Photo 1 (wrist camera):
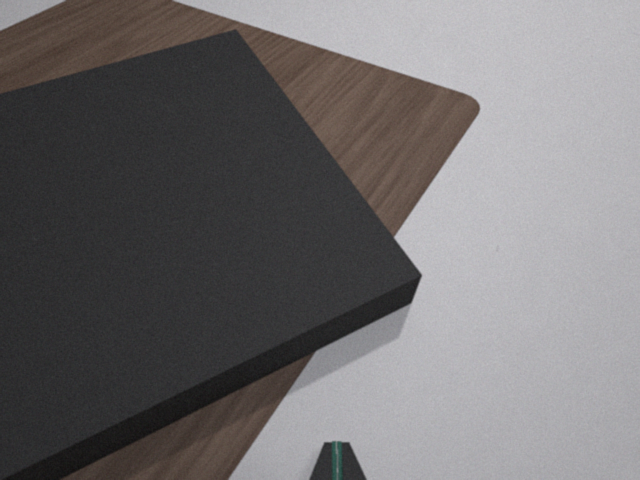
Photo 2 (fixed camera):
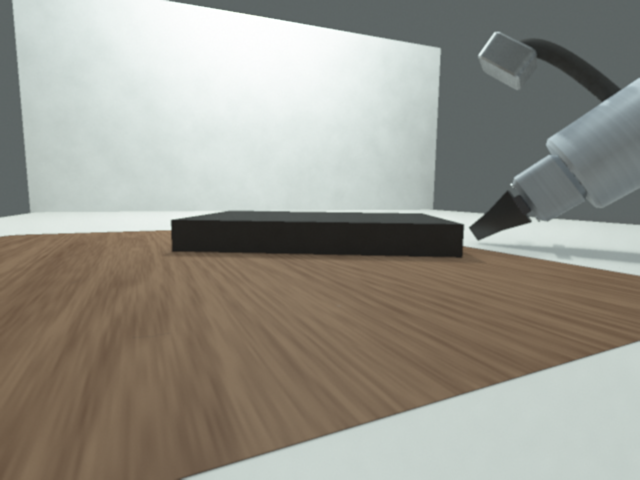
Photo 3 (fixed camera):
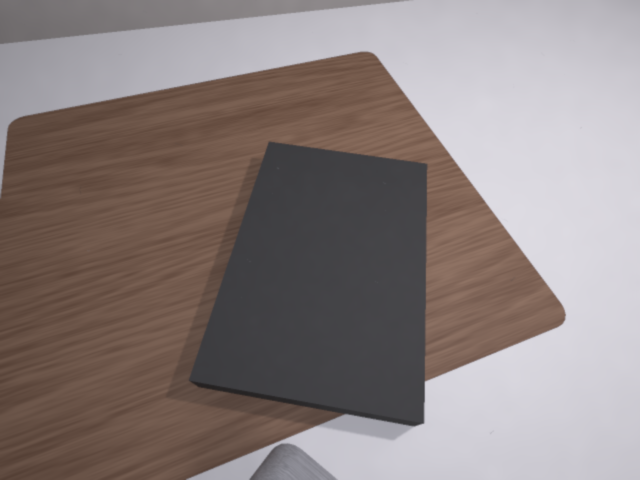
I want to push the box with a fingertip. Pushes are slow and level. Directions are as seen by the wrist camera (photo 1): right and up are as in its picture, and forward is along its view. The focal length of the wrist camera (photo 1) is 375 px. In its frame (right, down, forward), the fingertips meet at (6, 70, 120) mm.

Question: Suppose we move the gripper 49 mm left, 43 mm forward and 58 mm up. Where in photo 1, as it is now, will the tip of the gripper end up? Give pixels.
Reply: (219, 268)

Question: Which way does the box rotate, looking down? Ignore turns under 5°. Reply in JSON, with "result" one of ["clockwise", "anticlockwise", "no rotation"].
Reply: {"result": "no rotation"}
